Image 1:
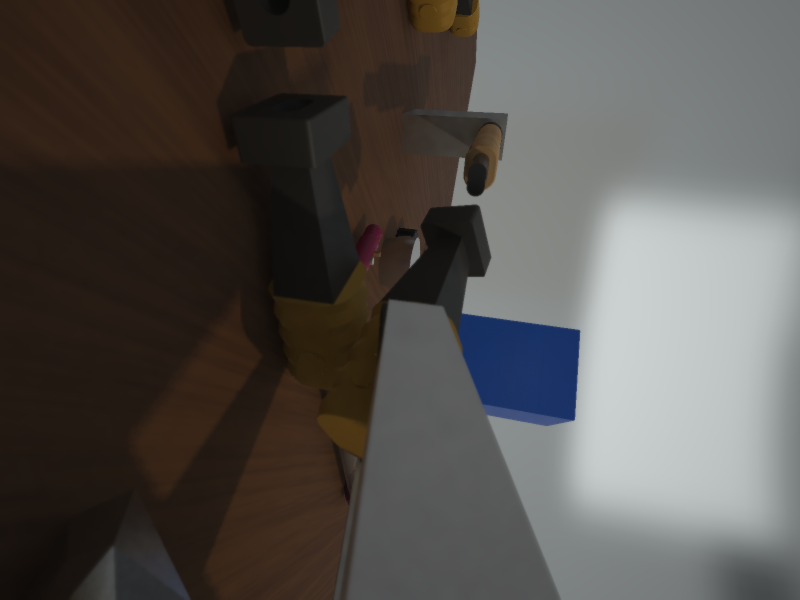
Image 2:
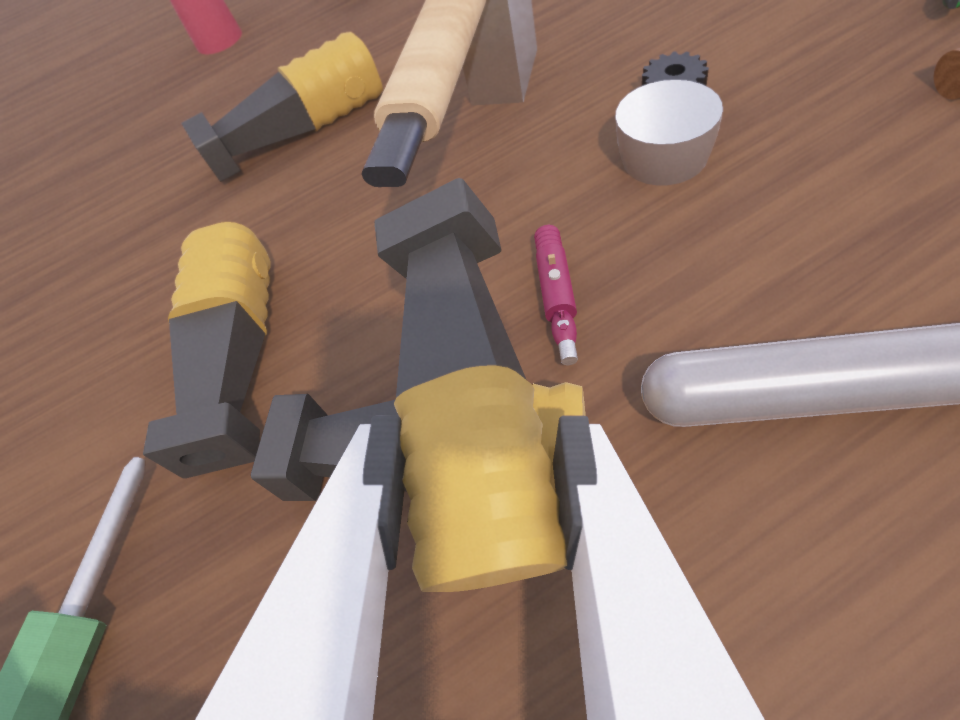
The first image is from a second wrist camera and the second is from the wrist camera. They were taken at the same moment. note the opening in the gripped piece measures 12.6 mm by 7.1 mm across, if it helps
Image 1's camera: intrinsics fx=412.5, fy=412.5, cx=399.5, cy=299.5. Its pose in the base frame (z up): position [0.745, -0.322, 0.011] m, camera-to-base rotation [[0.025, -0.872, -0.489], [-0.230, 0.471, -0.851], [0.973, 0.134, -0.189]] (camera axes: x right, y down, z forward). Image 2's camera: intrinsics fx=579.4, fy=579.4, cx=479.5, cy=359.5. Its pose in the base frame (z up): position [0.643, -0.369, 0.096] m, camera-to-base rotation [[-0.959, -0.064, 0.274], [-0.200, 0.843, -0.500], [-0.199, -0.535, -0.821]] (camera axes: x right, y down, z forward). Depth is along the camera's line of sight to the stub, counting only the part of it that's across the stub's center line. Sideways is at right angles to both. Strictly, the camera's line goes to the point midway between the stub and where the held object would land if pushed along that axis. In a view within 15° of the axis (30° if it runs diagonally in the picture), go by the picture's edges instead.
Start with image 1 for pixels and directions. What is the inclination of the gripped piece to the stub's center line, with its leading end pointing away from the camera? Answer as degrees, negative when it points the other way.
-21
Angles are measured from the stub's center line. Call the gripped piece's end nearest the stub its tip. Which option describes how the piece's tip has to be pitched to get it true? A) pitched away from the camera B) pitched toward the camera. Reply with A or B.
A
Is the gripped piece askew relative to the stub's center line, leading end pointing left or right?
Right
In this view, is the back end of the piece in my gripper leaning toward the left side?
Yes
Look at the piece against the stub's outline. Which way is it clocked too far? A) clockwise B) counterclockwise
B
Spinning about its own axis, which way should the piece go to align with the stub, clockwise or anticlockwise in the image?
It should go clockwise.
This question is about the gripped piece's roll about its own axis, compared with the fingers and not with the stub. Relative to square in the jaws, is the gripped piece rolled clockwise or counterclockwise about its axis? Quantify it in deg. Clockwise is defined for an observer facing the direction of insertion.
27° counterclockwise
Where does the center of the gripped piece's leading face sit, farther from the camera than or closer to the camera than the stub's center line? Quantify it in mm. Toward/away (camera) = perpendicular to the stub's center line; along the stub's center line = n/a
16.8 mm farther
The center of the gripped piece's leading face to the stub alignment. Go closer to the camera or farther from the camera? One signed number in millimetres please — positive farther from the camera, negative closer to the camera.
-16.8
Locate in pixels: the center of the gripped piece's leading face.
(461, 233)
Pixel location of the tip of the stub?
(476, 180)
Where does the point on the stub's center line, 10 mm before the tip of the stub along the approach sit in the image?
(474, 186)
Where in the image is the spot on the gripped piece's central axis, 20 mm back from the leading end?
(444, 270)
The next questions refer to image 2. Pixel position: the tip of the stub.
(383, 177)
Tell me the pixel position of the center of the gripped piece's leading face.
(435, 220)
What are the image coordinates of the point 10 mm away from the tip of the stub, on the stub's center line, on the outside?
(372, 204)
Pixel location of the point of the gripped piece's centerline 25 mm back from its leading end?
(450, 307)
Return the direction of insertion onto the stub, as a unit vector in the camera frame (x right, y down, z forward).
[0.20, -0.84, 0.50]
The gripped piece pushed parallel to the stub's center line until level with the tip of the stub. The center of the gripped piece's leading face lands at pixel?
(447, 184)
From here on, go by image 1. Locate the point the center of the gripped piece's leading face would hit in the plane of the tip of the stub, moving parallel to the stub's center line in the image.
(464, 222)
